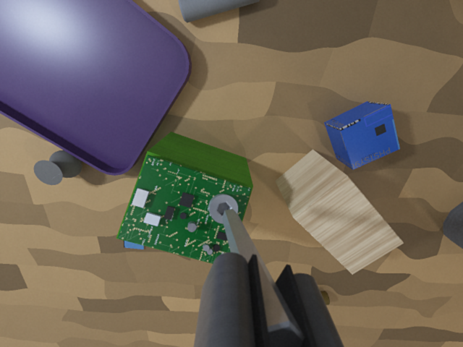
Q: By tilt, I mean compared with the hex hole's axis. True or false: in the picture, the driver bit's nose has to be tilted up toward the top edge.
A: False
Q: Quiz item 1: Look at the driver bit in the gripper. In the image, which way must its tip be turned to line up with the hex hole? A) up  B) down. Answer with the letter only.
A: B
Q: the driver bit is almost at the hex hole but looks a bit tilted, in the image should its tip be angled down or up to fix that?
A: its tip should be angled down.
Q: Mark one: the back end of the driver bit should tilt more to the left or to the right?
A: right
